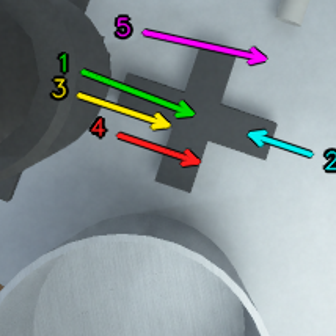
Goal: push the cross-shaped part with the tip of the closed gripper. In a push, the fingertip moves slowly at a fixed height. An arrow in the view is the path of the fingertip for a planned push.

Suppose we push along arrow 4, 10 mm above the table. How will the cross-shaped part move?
It slides, and turns counterclockwise by about 25° (seen from above).
